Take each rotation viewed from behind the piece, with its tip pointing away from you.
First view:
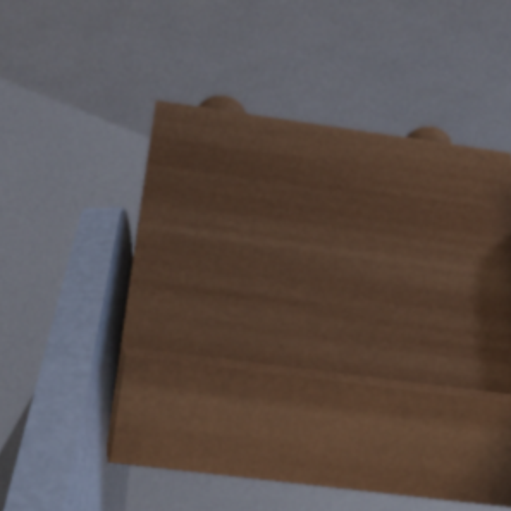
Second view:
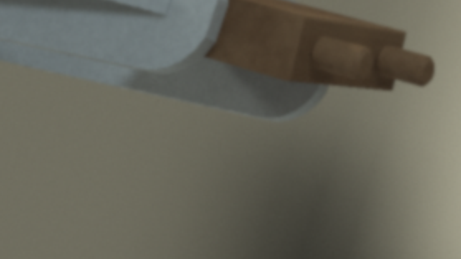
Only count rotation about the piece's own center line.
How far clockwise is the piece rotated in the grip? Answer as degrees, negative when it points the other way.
10.1
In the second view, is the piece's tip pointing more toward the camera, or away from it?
toward
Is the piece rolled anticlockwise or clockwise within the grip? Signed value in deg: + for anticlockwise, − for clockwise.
-10.1
